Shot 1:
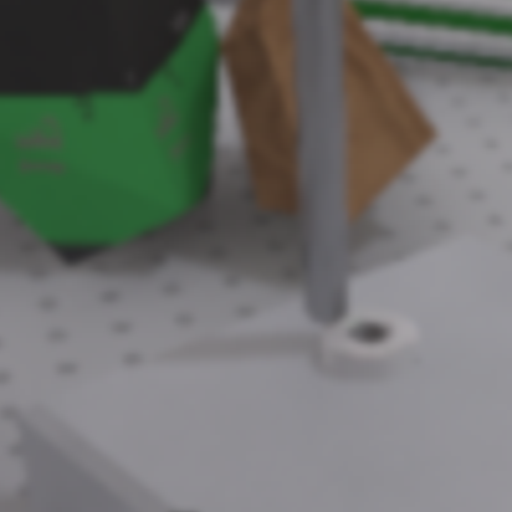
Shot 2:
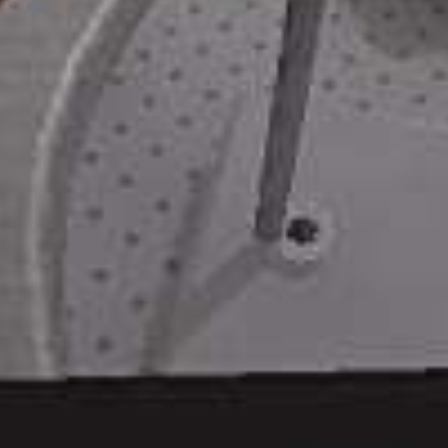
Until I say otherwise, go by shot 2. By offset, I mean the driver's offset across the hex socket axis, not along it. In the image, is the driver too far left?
Yes
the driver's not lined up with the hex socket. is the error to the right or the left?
to the left
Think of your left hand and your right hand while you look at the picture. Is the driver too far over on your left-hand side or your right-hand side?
It's too far over on the left-hand side.
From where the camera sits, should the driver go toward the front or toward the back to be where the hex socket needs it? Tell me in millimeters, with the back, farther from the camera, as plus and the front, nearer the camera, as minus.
+2 mm
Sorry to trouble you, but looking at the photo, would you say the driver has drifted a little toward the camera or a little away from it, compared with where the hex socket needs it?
toward
